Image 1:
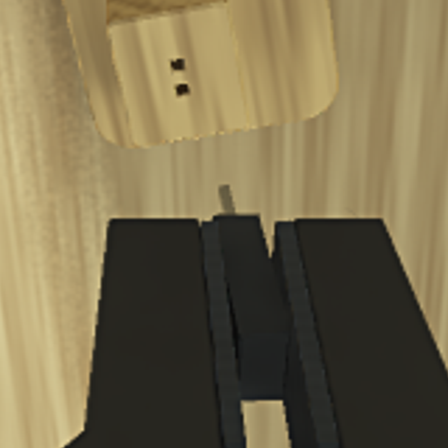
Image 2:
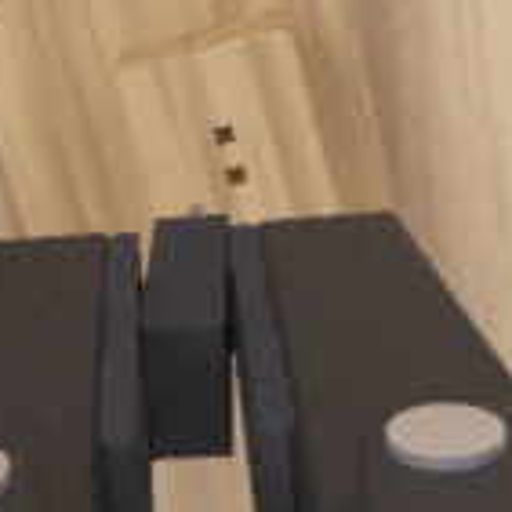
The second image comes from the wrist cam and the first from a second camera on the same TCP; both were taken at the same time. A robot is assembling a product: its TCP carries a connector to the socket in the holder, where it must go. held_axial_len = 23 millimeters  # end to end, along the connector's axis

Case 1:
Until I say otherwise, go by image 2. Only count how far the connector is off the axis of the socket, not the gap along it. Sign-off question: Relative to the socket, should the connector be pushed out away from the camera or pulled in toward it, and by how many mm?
Out away from the camera, 1.5 mm
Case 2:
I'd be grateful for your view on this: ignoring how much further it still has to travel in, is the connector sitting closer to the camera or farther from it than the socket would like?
closer
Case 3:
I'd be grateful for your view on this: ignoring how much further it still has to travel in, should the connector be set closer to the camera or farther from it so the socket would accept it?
farther
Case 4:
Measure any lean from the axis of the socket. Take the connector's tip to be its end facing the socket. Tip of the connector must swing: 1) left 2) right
1
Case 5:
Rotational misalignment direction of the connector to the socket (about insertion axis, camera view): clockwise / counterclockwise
clockwise
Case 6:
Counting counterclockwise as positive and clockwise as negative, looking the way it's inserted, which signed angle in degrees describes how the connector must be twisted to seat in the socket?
12°
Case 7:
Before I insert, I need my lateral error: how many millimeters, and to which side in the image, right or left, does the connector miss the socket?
3.2 mm, left
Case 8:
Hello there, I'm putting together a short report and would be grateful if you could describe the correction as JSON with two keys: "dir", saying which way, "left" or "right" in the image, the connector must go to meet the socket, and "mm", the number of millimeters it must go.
{"dir": "right", "mm": 3.2}
